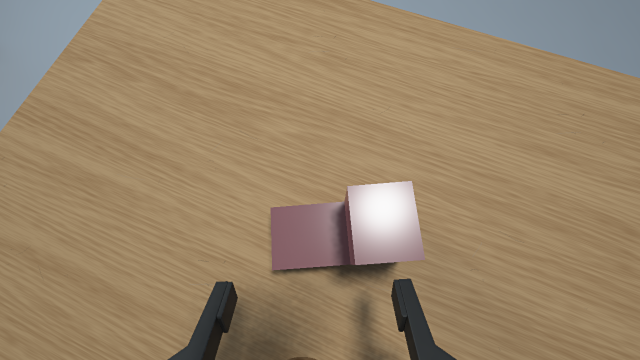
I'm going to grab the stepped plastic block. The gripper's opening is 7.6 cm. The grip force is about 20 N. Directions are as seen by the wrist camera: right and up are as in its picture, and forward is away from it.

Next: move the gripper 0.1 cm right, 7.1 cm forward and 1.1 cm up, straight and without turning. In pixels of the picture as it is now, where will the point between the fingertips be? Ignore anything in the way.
[316, 236]

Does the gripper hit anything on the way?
Yes

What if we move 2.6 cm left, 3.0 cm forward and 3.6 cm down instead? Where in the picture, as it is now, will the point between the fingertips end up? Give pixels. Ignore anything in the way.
[270, 329]

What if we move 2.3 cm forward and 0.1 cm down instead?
[314, 273]
